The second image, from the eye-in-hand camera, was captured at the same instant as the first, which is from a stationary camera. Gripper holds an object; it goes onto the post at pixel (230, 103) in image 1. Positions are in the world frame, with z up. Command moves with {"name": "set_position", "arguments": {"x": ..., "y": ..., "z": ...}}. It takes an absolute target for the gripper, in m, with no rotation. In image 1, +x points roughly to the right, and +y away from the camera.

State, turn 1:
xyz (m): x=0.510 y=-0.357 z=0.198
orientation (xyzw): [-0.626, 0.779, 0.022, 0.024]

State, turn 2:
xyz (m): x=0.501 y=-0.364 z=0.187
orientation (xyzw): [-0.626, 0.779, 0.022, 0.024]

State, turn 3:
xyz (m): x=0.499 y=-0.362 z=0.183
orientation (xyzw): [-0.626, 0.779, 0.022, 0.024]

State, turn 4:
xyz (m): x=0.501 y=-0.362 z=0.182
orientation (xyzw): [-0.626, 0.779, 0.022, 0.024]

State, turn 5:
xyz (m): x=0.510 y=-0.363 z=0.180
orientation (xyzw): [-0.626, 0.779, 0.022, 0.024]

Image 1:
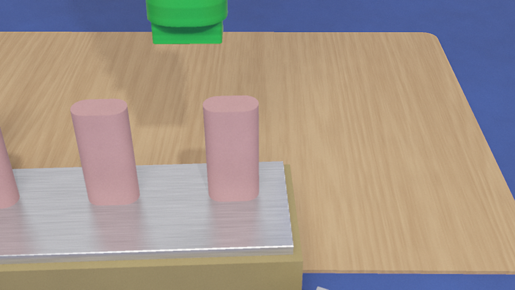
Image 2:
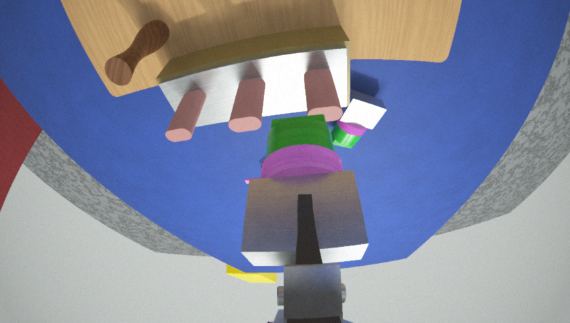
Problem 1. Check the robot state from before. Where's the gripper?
x=0.510 y=-0.363 z=0.180
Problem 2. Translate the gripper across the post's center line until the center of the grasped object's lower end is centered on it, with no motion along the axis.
{"name": "set_position", "arguments": {"x": 0.527, "y": -0.379, "z": 0.180}}
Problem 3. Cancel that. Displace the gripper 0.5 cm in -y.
{"name": "set_position", "arguments": {"x": 0.510, "y": -0.368, "z": 0.180}}
